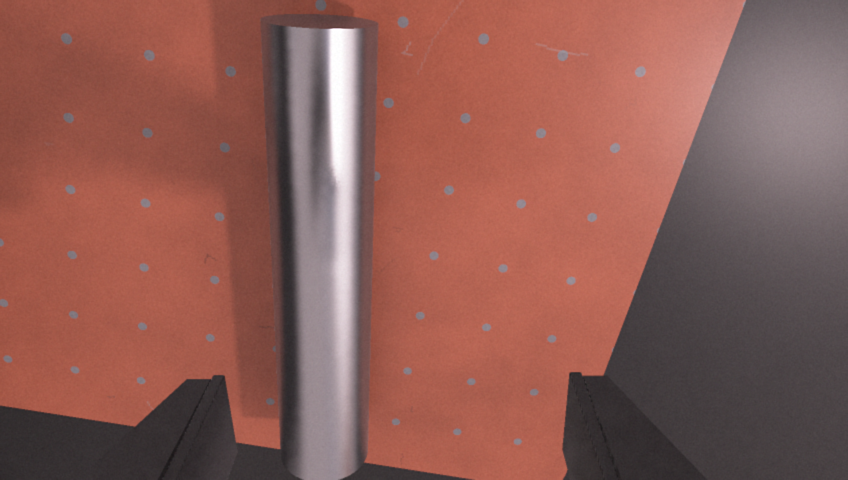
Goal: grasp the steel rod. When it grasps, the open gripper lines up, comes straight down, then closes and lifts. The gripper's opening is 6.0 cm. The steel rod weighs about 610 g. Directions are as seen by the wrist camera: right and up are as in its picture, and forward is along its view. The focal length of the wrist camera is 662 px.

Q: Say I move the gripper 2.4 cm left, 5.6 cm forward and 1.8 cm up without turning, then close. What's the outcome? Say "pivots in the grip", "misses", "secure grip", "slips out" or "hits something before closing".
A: slips out
